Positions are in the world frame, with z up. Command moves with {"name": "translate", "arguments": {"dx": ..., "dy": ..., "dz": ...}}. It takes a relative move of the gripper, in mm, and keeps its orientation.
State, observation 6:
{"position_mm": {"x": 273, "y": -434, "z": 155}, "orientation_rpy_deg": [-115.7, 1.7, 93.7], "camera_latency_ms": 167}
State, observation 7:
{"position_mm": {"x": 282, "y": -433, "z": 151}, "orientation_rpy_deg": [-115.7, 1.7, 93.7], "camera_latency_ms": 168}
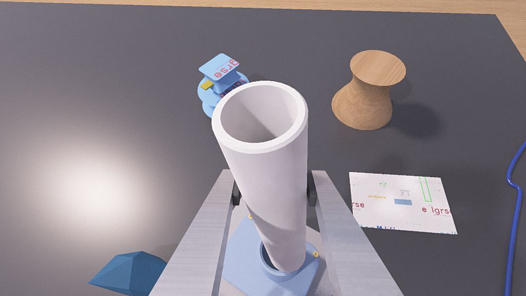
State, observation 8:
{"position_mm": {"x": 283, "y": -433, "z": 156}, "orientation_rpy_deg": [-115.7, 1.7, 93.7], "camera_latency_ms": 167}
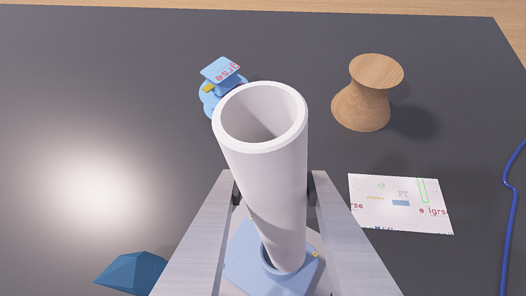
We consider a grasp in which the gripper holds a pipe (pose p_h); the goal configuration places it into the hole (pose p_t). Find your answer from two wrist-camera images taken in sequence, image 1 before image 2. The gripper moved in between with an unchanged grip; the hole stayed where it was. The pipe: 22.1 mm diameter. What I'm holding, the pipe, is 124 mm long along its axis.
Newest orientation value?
[-115.7, 1.7, 93.7]
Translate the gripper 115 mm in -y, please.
{"name": "translate", "arguments": {"dx": 0, "dy": -115, "dz": 0}}
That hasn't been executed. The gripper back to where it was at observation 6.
{"name": "translate", "arguments": {"dx": -10, "dy": -1, "dz": -1}}
